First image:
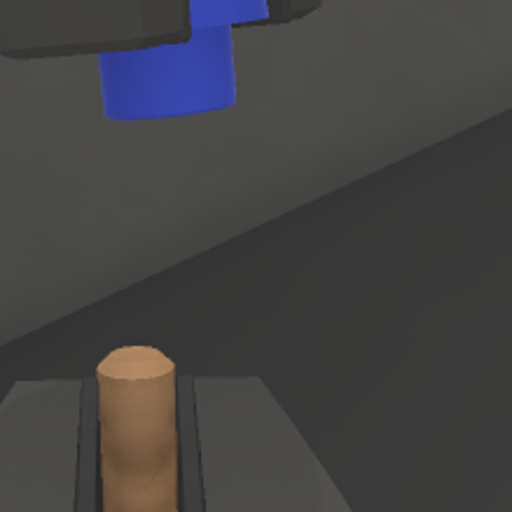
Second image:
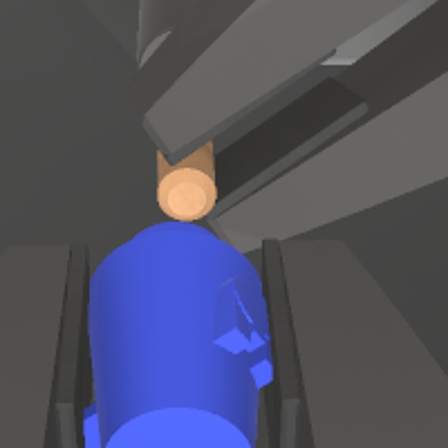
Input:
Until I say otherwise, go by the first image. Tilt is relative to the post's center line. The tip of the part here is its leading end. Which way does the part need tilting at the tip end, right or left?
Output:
Left
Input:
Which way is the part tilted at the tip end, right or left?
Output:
Right
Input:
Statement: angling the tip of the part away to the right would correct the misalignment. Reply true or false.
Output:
false
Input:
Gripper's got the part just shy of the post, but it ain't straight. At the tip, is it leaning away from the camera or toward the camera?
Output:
Toward
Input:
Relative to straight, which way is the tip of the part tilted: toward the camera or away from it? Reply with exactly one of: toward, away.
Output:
toward
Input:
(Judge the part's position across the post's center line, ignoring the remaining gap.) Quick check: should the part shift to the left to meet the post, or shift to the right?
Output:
It should shift to the left.
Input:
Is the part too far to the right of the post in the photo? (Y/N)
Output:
Y
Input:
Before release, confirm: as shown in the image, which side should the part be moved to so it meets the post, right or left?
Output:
Left
